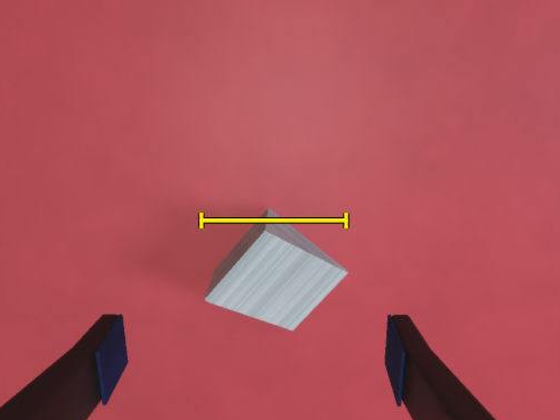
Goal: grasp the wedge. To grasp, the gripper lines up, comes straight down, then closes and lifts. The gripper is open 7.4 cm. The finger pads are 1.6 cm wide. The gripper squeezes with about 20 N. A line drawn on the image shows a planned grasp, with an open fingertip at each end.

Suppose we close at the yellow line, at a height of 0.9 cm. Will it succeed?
No
